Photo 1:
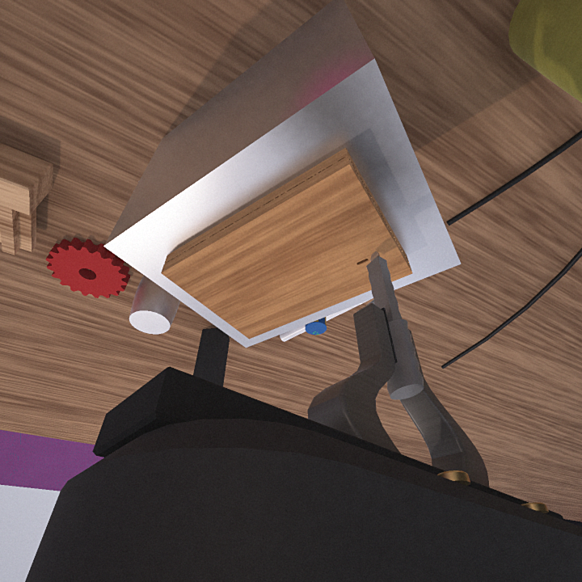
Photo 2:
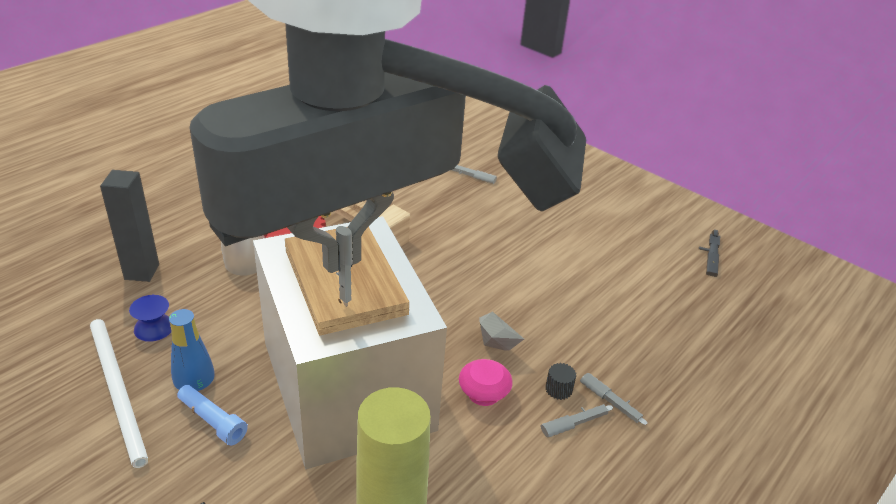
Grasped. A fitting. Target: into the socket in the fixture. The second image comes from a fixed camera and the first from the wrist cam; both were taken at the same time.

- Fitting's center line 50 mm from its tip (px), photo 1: (404, 383)
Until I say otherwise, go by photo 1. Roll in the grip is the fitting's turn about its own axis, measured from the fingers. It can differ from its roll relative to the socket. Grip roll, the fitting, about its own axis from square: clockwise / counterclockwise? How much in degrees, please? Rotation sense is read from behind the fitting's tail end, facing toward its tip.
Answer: Can't tell exactly from this view: somewhere between 13.0° clockwise and 17.0° counterclockwise. I'd look again from closer, or from another side.
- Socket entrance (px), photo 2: (339, 300)
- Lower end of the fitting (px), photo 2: (345, 306)
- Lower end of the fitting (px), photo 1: (374, 253)
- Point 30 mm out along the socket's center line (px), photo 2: (338, 259)
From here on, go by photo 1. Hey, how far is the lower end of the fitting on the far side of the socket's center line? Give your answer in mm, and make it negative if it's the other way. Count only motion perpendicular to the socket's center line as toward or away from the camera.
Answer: -3.1
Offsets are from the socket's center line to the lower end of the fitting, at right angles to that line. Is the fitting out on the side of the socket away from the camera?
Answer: No
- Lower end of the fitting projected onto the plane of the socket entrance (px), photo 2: (345, 306)
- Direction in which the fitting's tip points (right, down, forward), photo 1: [0.00, -0.74, 0.67]
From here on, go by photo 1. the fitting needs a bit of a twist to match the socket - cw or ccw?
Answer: cw
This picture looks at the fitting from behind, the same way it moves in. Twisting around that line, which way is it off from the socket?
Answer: Counterclockwise.
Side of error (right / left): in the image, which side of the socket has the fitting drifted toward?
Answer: Right
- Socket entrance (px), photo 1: (362, 261)
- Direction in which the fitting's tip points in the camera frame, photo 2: [-0.06, 0.78, 0.62]
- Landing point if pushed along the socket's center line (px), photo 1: (373, 252)
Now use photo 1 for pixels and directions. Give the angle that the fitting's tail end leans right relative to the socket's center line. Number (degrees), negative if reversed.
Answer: 0.0
